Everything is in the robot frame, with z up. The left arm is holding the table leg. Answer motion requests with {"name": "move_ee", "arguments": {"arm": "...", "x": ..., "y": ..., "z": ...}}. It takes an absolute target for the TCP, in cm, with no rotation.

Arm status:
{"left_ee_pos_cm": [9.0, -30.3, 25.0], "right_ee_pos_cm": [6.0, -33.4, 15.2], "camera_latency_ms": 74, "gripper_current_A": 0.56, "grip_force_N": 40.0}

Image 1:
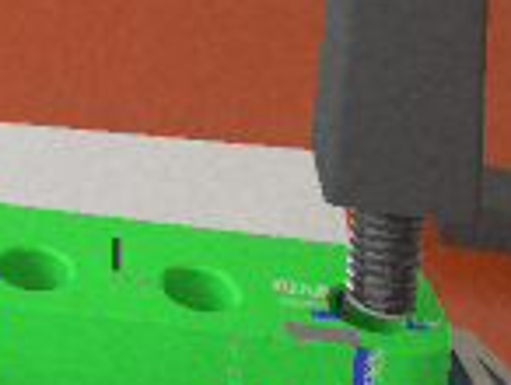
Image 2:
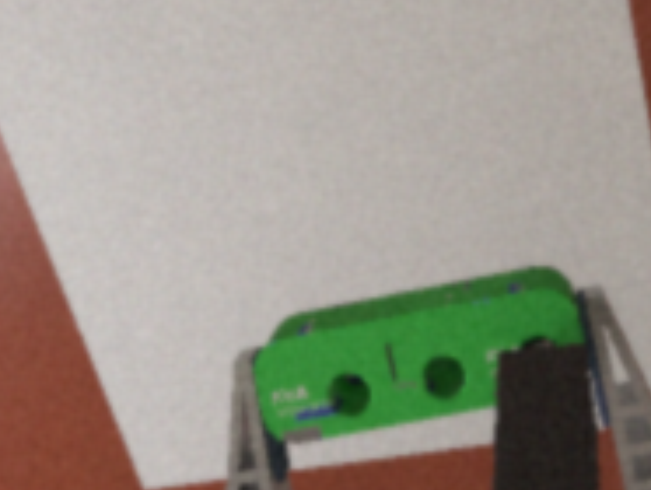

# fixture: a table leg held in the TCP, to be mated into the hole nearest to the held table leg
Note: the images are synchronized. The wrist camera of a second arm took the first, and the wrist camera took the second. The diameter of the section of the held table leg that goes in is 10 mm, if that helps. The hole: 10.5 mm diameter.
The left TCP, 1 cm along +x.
{"name": "move_ee", "arguments": {"arm": "left", "x": 10.0, "y": -30.3, "z": 25.0}}
